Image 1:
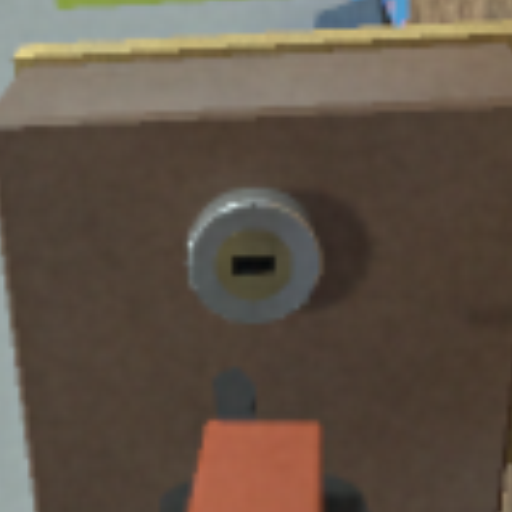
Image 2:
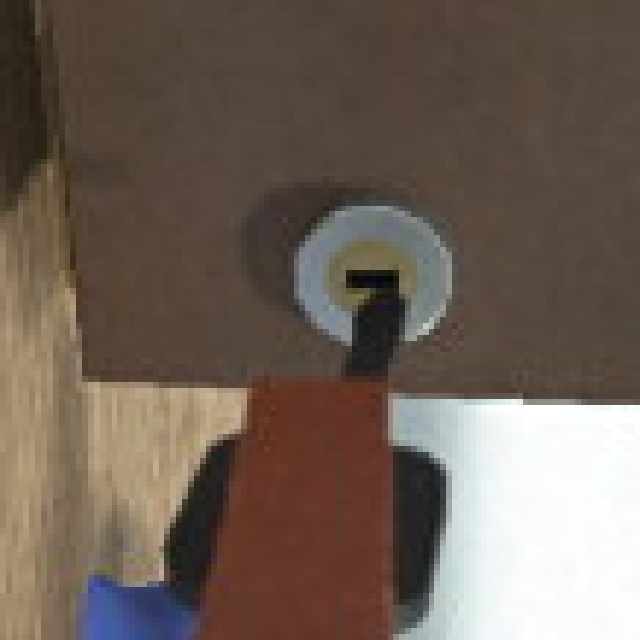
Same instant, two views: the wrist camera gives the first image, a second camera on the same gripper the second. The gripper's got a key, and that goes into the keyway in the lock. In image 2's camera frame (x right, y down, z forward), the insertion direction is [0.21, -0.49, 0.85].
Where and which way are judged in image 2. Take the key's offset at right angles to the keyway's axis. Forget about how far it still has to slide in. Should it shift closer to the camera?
No
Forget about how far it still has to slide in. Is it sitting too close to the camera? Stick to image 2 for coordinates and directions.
Yes
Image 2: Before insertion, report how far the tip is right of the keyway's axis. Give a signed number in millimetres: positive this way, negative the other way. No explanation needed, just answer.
+2
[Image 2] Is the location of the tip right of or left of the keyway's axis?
Right
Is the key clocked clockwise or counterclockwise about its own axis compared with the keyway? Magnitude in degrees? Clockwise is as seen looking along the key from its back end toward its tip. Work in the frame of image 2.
Can't tell exactly from this view: somewhere between 8° clockwise and 23° counterclockwise. I'd look again from closer, or from another side.
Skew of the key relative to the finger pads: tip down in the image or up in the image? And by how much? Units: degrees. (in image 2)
2° up
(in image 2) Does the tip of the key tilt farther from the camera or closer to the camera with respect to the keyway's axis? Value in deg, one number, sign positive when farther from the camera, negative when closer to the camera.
-3
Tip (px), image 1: (233, 375)
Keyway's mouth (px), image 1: (253, 265)
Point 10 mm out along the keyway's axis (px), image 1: (253, 291)
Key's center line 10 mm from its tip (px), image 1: (239, 407)
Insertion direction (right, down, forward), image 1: [0.11, -0.49, 0.86]
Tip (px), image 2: (386, 294)
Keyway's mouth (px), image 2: (371, 279)
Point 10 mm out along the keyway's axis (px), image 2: (366, 315)
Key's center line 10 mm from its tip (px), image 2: (371, 339)
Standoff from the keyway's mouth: 20 mm
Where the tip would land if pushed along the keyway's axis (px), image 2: (395, 221)
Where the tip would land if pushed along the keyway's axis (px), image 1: (236, 314)
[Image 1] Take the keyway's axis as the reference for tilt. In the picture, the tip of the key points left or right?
left
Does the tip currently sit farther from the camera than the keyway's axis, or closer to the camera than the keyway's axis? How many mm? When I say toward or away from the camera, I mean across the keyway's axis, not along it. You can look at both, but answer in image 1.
8 mm farther
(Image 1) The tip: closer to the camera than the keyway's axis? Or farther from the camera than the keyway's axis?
Farther
